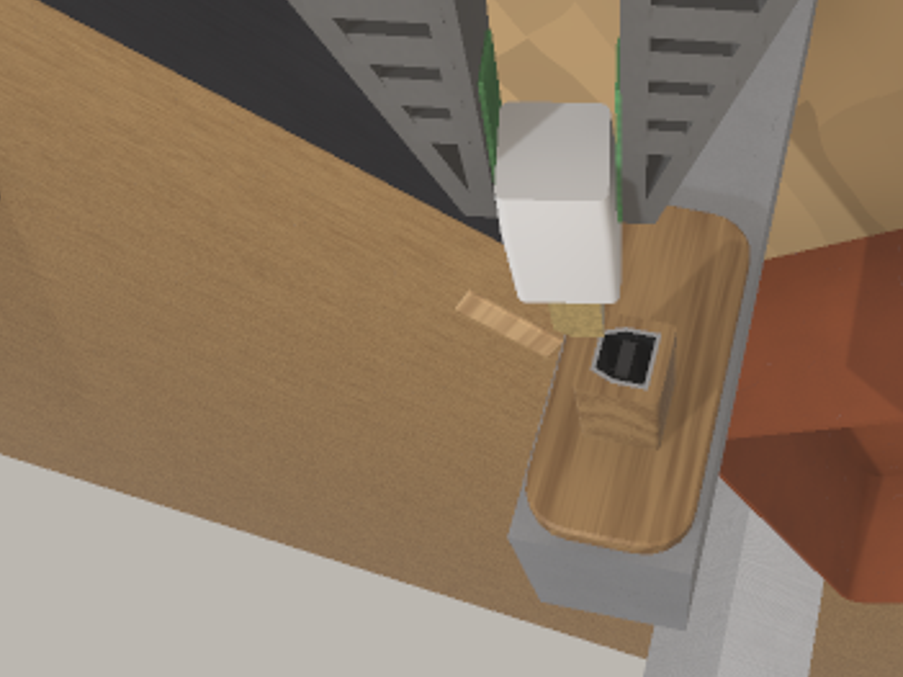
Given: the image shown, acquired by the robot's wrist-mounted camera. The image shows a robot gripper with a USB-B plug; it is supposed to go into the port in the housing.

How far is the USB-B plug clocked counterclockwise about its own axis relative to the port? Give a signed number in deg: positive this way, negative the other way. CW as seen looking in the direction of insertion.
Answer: 12.2
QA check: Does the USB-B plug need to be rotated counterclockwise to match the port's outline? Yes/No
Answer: No
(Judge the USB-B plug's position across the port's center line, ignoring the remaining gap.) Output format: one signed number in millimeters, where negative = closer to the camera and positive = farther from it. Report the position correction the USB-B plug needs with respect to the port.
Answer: -2.1
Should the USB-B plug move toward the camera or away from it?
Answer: toward
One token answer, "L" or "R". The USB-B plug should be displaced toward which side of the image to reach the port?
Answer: R
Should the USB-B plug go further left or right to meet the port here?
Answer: right
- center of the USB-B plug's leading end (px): (579, 314)
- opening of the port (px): (625, 356)
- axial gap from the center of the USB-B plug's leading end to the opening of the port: 8.7 mm
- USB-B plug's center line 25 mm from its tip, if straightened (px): (558, 184)
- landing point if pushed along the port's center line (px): (585, 348)
